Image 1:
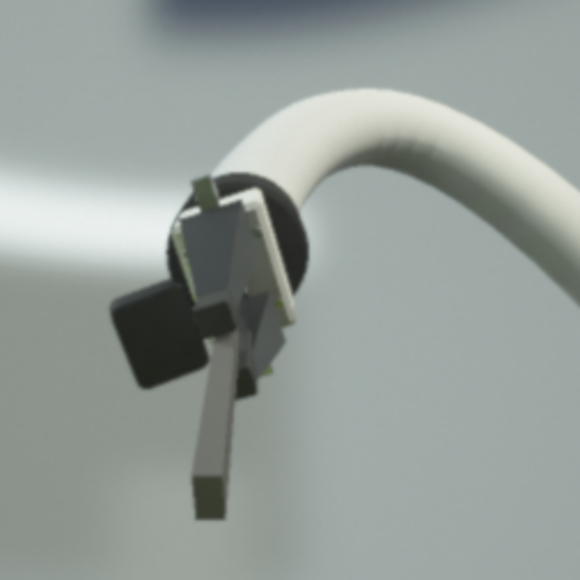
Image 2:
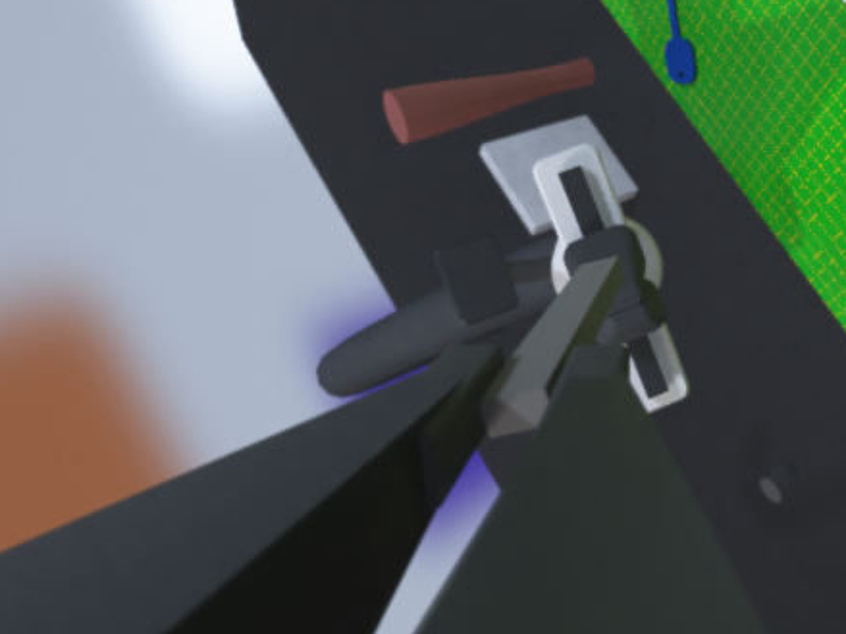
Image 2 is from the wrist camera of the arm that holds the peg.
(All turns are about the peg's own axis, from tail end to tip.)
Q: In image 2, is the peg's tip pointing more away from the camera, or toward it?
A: away

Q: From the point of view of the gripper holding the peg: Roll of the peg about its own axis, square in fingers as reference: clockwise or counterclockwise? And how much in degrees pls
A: 14° counterclockwise
